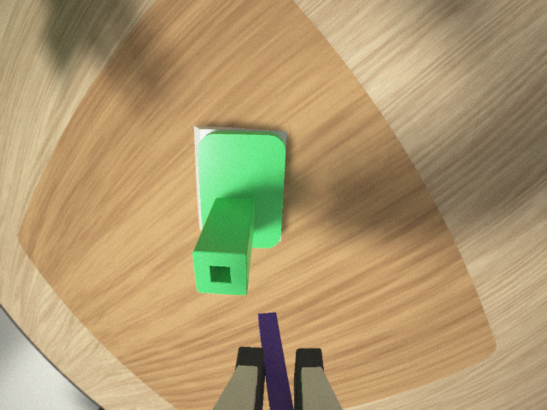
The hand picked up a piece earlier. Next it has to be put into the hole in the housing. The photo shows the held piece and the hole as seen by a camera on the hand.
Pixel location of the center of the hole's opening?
[220, 274]
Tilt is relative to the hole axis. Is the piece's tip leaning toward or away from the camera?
It's leaning toward the camera.
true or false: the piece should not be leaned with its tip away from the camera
false
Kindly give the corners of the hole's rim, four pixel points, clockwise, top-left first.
[209, 266], [230, 267], [230, 283], [211, 282]
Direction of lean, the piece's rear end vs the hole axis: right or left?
right
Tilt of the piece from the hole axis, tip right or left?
left
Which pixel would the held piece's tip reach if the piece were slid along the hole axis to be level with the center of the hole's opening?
[267, 307]
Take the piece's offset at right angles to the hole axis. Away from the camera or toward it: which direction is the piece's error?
Away from the camera.
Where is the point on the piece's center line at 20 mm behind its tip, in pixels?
[273, 360]
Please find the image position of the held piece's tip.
[267, 318]
